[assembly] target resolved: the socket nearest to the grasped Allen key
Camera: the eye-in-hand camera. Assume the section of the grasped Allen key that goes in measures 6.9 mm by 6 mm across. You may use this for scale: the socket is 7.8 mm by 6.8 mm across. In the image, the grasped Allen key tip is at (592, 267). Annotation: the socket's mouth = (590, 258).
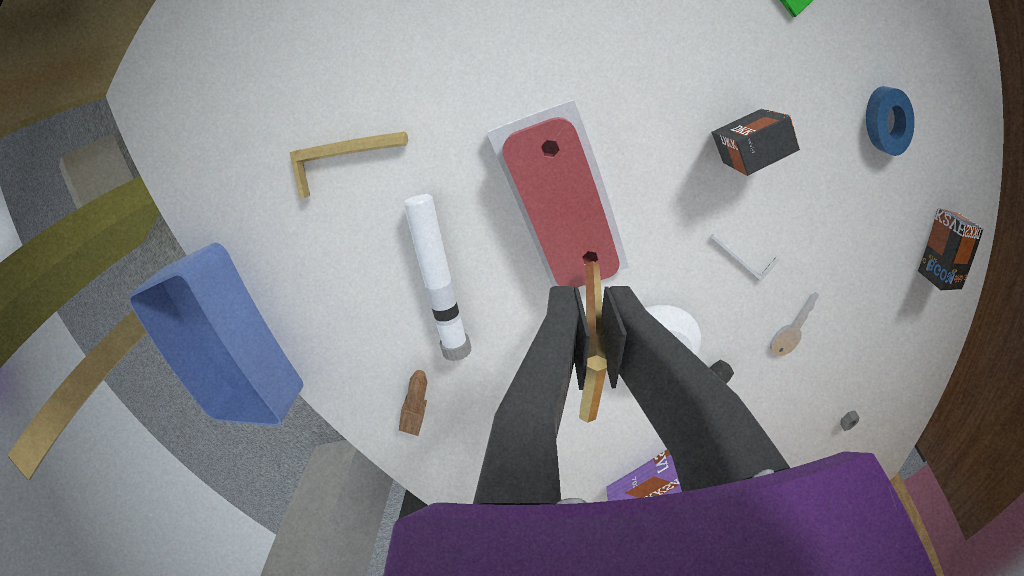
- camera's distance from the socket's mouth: 17.4 cm
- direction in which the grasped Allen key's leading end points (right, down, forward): [0.14, -0.56, 0.81]
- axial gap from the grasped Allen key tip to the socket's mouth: 6 mm
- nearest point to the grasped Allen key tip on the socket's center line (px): (591, 265)
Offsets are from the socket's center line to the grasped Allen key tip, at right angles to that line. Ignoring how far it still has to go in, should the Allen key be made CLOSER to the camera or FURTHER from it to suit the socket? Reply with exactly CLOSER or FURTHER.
CLOSER
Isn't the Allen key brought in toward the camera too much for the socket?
No
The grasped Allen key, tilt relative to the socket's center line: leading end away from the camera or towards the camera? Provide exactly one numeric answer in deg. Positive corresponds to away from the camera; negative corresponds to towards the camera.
0
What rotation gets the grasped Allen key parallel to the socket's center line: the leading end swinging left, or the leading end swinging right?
left
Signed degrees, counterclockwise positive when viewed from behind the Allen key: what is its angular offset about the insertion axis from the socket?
-21
